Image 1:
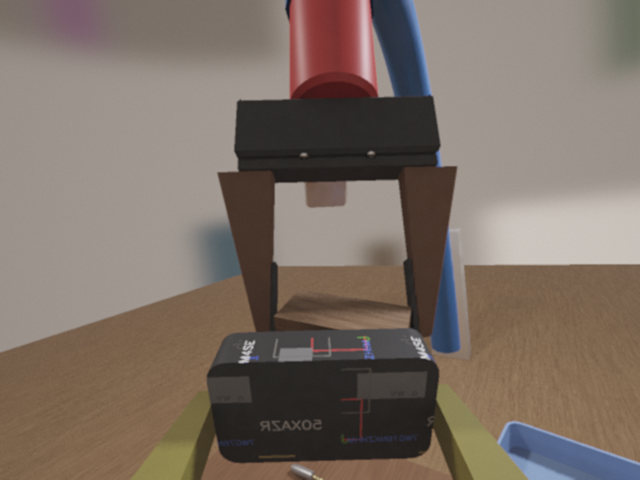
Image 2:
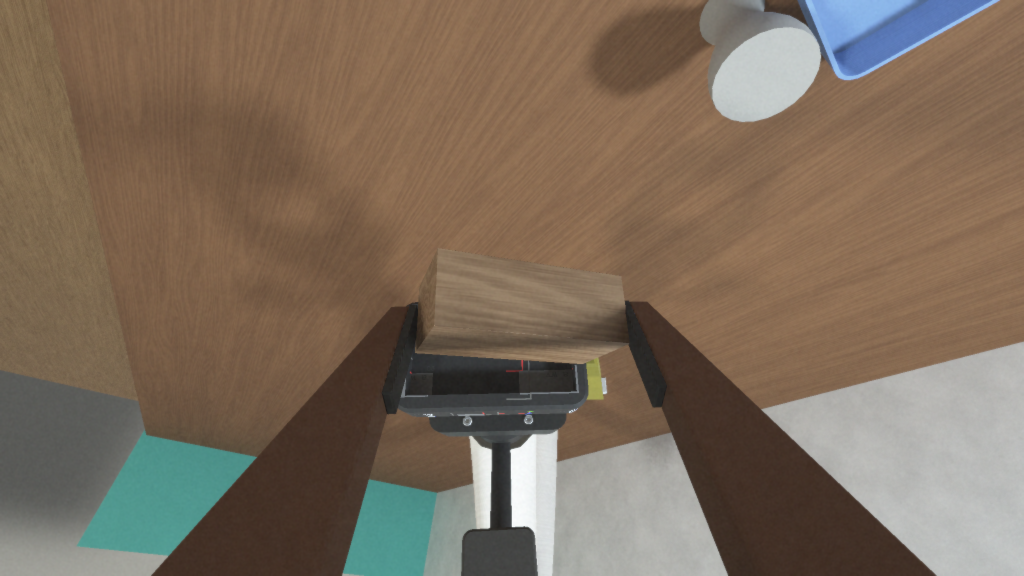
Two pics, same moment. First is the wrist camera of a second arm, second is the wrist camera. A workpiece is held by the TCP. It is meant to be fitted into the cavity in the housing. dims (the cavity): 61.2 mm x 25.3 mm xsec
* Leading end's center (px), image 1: [334, 349]
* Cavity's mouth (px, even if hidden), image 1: [323, 371]
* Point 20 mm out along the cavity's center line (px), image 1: [322, 336]
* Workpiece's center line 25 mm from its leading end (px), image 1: [350, 319]
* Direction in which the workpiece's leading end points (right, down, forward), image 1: [-0.35, 0.30, -0.89]
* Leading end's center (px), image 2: [504, 327]
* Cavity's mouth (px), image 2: [490, 358]
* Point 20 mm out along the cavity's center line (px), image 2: [488, 344]
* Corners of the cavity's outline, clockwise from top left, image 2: [409, 327], [571, 323], [576, 391], [404, 395]
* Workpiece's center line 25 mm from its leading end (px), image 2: [534, 301]
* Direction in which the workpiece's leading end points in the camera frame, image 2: [-0.37, 0.38, 0.85]
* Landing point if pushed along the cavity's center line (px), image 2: [504, 342]
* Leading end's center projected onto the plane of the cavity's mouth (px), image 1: [337, 383]
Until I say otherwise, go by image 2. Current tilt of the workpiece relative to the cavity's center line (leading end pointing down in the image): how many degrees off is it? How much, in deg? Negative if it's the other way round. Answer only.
+1.0
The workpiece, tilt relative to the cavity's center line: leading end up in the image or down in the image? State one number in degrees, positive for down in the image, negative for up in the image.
+1.0
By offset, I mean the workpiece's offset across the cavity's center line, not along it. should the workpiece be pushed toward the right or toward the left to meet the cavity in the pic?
toward the left
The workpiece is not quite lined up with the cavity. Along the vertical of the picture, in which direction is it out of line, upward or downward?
Upward
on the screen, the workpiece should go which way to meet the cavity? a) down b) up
a
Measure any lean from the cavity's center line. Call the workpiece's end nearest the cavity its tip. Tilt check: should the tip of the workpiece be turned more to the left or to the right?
right
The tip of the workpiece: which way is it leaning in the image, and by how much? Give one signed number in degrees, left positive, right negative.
21.1°
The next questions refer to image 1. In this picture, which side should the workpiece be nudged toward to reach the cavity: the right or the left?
It should be nudged toward the left.
